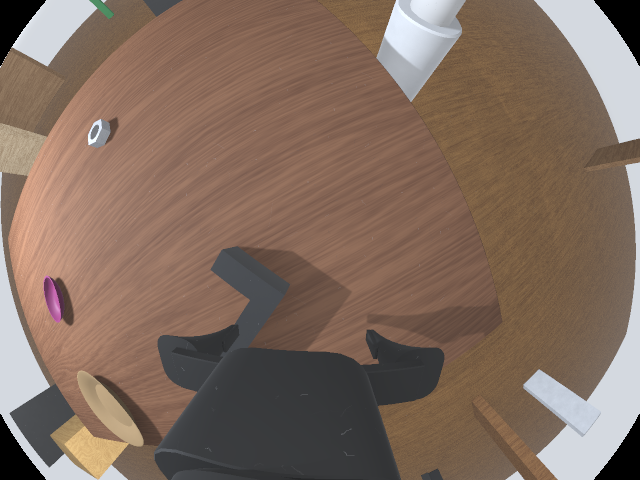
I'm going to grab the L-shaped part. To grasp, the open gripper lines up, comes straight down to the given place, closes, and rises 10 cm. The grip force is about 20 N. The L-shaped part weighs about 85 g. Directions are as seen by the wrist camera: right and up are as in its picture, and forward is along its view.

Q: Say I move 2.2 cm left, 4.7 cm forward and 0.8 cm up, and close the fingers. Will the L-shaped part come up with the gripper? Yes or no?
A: Yes

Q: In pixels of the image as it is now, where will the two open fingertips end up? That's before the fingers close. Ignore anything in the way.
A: (232, 298) and (327, 302)

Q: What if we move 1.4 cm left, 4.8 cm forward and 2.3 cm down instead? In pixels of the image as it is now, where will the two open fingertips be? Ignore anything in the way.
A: (245, 332) and (337, 337)

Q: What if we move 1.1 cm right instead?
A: (255, 331) and (383, 333)
